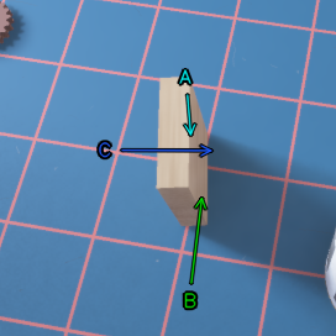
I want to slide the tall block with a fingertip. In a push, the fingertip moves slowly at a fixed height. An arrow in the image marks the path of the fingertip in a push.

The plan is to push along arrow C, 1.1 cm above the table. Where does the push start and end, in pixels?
From (121, 150) to (210, 150)

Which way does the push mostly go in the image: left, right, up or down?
right

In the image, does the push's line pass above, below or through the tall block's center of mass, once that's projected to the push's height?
Above it

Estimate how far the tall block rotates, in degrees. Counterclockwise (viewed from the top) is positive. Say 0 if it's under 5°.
-45
